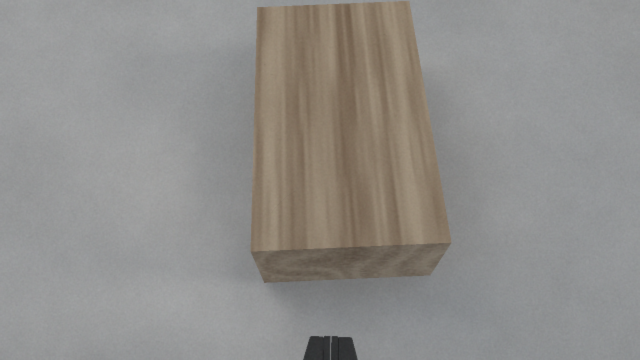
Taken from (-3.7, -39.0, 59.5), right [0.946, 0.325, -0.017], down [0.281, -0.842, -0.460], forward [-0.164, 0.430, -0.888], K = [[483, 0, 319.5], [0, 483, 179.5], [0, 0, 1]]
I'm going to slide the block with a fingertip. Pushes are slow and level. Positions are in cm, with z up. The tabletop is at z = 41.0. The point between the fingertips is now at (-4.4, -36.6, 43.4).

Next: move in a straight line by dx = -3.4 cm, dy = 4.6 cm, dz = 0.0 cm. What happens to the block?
It slides, and turns clockwise by about 15° (seen from above).

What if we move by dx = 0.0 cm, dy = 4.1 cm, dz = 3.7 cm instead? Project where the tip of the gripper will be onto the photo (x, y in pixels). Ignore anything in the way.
(376, 181)
